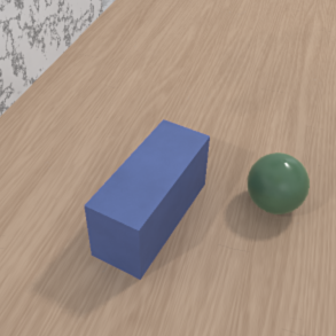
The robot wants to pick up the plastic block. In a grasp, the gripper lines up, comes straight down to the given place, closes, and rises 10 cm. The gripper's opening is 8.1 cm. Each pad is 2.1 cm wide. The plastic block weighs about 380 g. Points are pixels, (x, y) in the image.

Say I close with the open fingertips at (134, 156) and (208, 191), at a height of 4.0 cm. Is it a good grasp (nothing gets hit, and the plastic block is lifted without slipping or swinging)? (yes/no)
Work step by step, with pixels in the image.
Way in: clear.
The fingers overlap it by 2.6 cm from their tips.
Width at the pads: 5.0 cm
Once gripped, the pads press on it head-on.
Weight: about 380 g
Center of mass: (152, 193), 2.5 cm horizontally from the middle of where it's gripped
The pads can hold that.
Answer: yes
